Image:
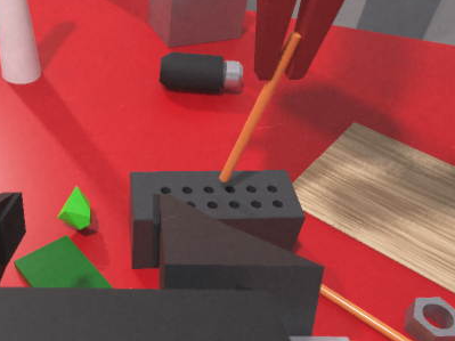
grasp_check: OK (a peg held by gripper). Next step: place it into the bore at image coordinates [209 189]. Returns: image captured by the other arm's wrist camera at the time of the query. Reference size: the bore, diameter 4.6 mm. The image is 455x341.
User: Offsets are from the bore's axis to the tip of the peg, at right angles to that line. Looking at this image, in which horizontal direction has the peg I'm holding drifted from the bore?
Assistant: To the right.
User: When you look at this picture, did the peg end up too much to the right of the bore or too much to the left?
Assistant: right
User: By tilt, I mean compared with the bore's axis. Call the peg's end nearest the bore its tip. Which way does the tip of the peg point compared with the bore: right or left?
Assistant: Left
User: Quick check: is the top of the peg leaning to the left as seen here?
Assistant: No.
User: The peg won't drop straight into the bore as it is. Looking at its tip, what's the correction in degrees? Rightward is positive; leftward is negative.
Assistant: +12°
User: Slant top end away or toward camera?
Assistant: toward
